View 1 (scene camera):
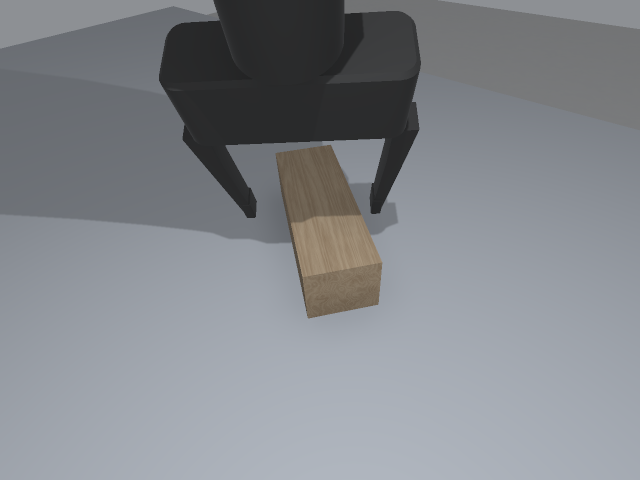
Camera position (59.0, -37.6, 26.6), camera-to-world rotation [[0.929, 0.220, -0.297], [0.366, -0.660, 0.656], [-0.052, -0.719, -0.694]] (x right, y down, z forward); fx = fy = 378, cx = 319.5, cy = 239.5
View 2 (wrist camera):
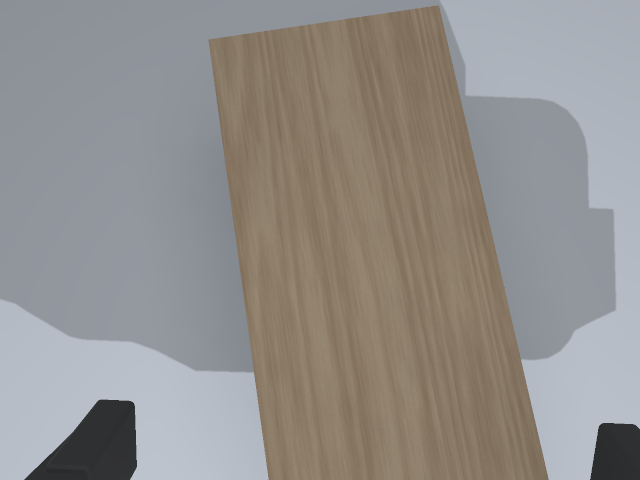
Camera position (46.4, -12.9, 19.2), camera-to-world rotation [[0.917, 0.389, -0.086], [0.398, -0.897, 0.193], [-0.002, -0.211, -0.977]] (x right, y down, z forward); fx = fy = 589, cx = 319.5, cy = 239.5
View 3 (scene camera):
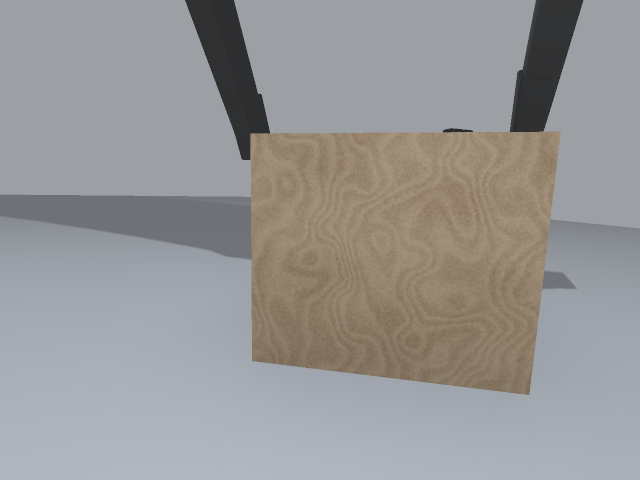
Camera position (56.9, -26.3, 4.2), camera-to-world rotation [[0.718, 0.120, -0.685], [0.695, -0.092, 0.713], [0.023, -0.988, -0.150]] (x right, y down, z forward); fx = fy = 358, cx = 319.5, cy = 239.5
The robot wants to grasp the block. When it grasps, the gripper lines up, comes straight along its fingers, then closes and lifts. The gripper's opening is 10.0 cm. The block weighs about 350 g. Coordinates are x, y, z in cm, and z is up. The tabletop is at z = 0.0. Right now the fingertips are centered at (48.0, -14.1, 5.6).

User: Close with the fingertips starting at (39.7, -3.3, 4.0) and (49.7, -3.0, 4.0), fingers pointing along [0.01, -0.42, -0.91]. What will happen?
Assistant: It slips out as the fingers close.
